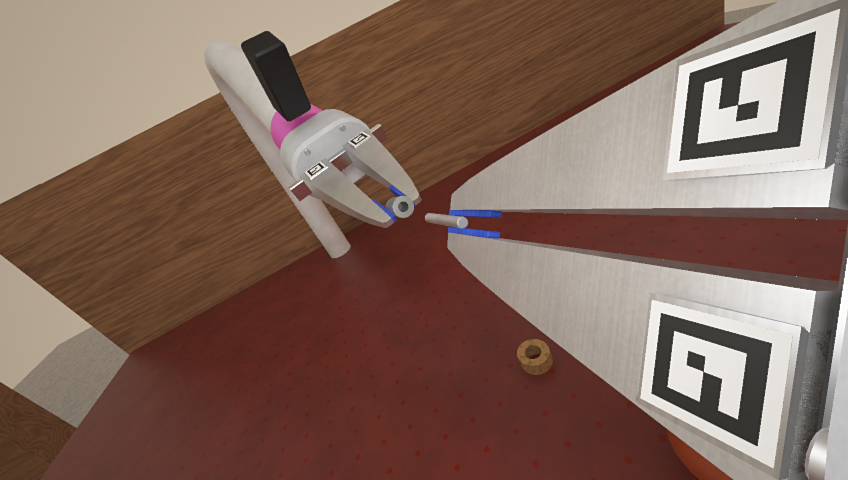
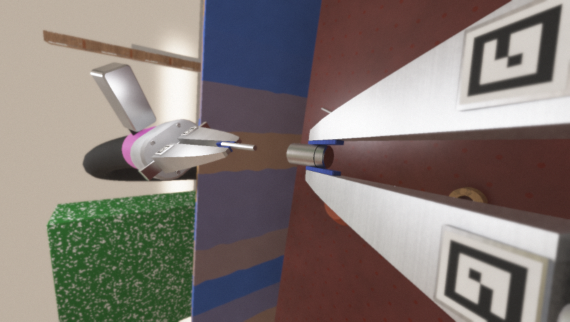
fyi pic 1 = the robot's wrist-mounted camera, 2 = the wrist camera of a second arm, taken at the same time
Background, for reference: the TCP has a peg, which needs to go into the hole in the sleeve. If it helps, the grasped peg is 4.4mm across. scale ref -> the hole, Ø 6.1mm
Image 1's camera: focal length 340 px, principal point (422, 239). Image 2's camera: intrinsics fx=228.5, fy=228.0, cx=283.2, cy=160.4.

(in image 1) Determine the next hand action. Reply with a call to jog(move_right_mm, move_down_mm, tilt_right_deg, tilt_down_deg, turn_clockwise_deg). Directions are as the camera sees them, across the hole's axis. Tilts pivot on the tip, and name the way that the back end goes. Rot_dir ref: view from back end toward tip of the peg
jog(-3.1, -5.5, 0, -1, 0)
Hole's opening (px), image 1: (403, 206)
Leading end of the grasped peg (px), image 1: (428, 217)
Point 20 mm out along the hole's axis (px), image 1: (412, 206)
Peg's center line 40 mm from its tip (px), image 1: (462, 222)
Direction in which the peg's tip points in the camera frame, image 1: [-0.28, -0.11, 0.95]
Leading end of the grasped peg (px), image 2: (255, 148)
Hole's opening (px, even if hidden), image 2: (293, 153)
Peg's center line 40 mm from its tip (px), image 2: (223, 144)
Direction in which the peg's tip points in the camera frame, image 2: [0.75, 0.12, -0.65]
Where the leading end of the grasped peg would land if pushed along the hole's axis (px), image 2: (299, 152)
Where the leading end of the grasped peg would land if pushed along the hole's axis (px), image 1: (408, 216)
